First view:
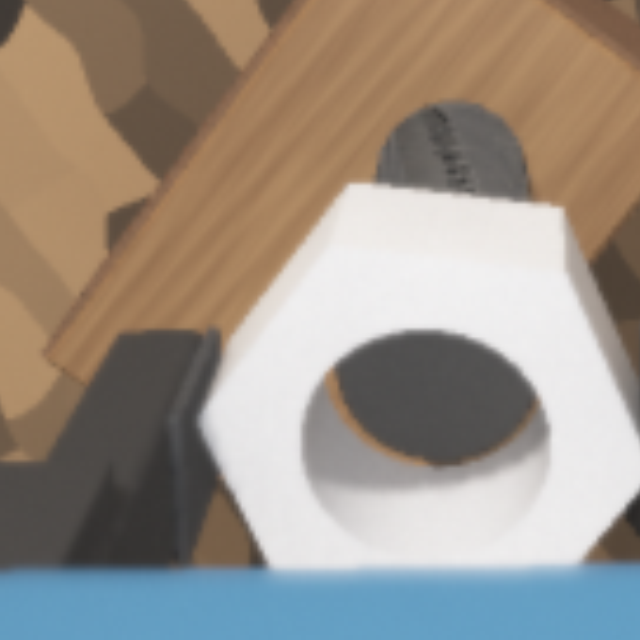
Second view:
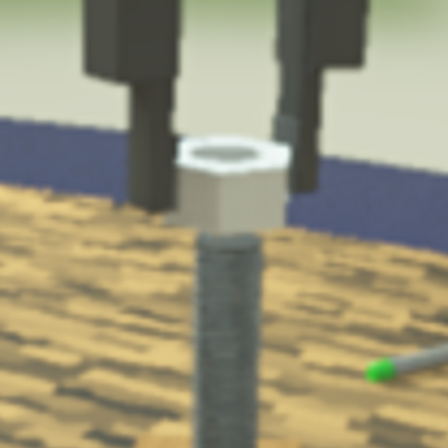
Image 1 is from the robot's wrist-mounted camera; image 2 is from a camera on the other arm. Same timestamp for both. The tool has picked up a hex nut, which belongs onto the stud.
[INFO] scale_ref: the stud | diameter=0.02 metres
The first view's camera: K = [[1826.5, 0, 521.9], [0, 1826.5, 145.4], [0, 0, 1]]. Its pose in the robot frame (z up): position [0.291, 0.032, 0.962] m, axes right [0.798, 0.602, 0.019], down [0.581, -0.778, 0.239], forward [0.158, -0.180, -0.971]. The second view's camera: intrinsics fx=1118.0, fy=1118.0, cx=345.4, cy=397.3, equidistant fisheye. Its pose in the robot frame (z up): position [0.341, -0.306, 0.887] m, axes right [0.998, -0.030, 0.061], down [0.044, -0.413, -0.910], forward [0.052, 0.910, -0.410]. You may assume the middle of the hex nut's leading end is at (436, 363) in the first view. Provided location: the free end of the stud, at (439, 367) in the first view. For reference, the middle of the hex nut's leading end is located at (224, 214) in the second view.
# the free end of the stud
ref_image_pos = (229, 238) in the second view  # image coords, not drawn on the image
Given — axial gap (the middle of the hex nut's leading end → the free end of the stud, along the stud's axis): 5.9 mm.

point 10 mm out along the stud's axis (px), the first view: (436, 408)
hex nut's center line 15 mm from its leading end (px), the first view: (427, 435)
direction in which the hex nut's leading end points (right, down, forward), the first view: [0.00, -0.27, 0.96]
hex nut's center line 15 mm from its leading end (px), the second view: (226, 160)
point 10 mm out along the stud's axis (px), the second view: (230, 202)
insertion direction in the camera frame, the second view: [-0.06, 0.91, 0.41]
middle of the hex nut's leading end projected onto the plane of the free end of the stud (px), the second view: (223, 235)
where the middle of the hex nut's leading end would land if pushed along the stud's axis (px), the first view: (437, 341)
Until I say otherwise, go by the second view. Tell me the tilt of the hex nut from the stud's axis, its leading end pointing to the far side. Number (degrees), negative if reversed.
2
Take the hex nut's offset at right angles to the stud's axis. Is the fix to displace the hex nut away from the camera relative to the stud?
No
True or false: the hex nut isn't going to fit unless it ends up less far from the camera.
True
